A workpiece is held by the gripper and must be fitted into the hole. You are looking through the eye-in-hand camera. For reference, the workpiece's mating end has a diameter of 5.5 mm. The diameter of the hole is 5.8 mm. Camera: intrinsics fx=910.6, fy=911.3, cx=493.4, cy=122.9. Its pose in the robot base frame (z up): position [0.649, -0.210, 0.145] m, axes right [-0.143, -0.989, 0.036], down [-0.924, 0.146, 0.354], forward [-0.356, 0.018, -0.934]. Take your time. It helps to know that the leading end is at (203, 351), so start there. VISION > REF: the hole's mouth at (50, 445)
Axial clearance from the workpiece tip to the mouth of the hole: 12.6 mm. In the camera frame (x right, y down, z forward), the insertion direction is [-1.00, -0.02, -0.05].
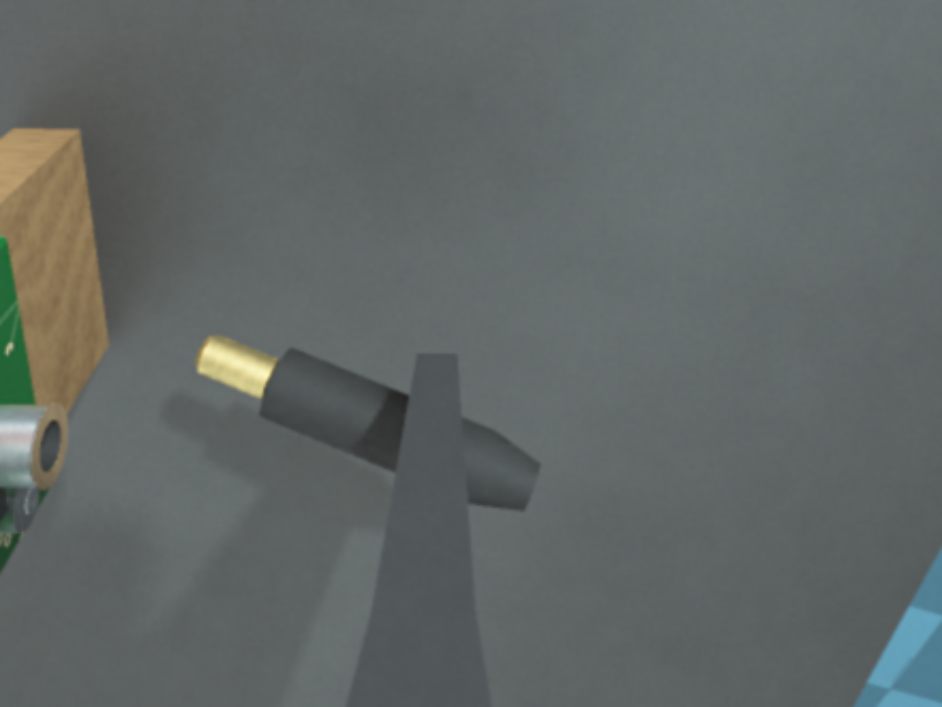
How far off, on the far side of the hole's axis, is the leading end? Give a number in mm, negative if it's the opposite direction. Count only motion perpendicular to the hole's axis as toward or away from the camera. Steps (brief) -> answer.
Leading end at (203, 351), hole at (50, 445)
Gap along the axis ≈ 12.6 mm
Pushed straight in, it lands at (108, 350)
Its miss has a component of 45.6 px away from the camera
Scale that way ≈ 3.06 px/mm
Offset = 45.6 / 3.06 = 14.9 mm
Final answer: 14.9
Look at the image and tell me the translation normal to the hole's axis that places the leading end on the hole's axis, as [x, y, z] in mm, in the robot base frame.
[0.0, 0.0, 18.7]
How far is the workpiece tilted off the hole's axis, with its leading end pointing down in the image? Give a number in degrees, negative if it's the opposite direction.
-21
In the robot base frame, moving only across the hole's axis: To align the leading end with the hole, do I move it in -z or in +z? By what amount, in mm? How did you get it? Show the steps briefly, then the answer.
Move down in the image ≈ 11.4 mm, along [-0.78, 0.14, 0.61]
Move away from the camera ≈ -14.9 mm, along [-0.60, 0.11, -0.79]
z: 11.4 × 0.61 + -14.9 × -0.79 = 18.7 mm
Final answer: +z, 18.7 mm
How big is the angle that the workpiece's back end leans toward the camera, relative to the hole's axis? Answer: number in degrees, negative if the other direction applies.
2
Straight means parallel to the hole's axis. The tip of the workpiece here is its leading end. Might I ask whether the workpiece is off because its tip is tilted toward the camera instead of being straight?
No
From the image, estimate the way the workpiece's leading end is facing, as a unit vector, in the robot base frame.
[0.43, 0.87, -0.24]
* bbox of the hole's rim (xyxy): [39, 419, 61, 472]
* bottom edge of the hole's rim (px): (46, 472)
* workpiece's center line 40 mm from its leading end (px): (477, 464)
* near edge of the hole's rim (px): (39, 447)
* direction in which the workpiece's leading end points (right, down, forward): [-0.93, -0.35, 0.09]
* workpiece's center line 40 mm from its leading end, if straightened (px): (497, 353)
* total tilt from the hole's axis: 21°
